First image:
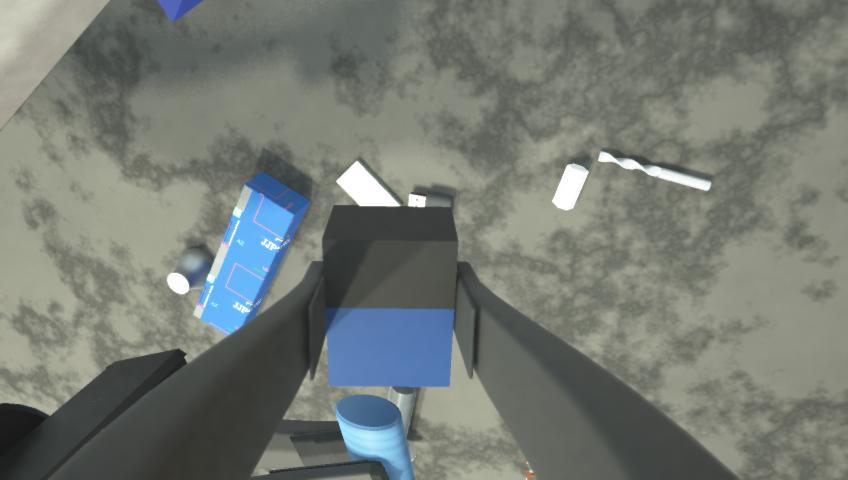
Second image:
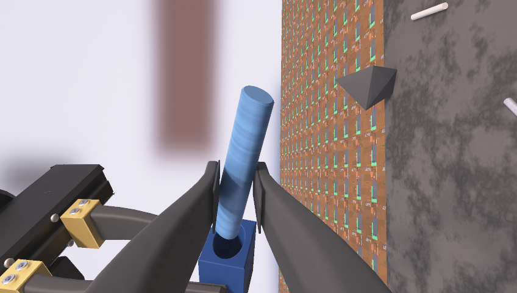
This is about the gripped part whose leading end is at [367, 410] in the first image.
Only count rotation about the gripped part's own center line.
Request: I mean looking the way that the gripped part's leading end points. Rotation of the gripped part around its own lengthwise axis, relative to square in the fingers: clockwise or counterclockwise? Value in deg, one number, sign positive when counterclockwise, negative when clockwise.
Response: 11
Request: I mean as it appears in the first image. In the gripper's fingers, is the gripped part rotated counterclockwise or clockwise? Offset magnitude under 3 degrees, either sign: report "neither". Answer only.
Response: Clockwise
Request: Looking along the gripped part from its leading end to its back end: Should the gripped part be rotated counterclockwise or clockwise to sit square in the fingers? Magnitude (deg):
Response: Counterclockwise, 11 degrees
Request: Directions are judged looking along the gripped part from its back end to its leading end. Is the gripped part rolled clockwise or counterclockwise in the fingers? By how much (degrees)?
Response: Counterclockwise, 11 degrees
